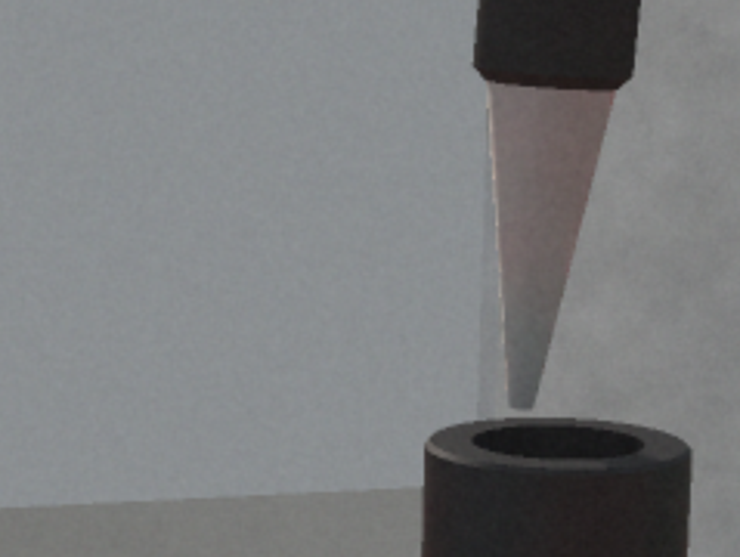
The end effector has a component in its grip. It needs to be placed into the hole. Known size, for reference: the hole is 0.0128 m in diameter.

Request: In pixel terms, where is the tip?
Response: [520, 407]

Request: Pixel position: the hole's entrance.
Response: [557, 442]

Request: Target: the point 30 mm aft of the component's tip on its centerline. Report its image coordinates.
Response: [558, 11]

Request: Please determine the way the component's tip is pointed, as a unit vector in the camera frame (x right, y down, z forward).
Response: [-0.06, 0.98, 0.21]

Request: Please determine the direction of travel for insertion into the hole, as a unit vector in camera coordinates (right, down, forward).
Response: [0.00, 0.97, 0.23]

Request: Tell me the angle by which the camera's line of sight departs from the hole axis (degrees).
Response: 78 degrees

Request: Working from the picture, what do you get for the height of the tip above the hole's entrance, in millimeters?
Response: 1.1 mm

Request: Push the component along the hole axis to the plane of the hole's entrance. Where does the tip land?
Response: [520, 422]

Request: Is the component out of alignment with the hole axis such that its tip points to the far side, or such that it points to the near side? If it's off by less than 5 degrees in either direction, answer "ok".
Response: ok

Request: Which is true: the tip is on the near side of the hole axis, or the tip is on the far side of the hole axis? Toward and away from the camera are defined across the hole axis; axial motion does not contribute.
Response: Far side

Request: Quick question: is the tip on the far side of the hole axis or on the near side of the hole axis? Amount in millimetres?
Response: Far side, 7.1 mm

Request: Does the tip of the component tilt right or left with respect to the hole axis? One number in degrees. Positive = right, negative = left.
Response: -3

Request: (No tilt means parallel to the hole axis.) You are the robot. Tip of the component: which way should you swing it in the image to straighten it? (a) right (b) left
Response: a
